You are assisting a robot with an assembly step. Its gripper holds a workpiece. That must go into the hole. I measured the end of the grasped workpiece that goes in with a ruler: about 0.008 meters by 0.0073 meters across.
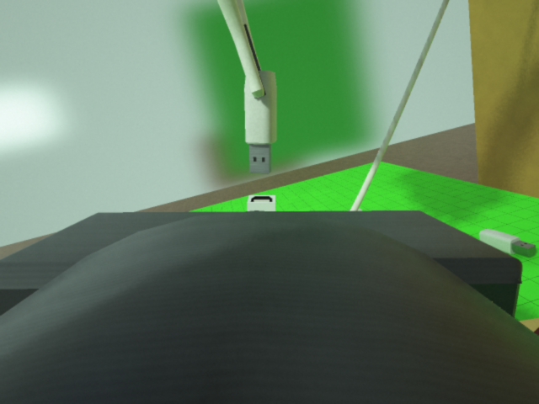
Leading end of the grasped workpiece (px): x=261, y=171
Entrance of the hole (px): x=261, y=198
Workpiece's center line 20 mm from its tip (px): x=261, y=121
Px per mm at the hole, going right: 2.5
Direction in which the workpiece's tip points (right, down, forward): [0.00, 0.95, 0.30]
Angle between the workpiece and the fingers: 18 degrees
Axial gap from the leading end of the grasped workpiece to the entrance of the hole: 10.2 mm
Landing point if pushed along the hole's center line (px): x=261, y=195
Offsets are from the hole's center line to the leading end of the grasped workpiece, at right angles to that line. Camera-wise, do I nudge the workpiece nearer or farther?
nearer
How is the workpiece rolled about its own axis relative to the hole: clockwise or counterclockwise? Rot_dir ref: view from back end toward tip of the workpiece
Clockwise
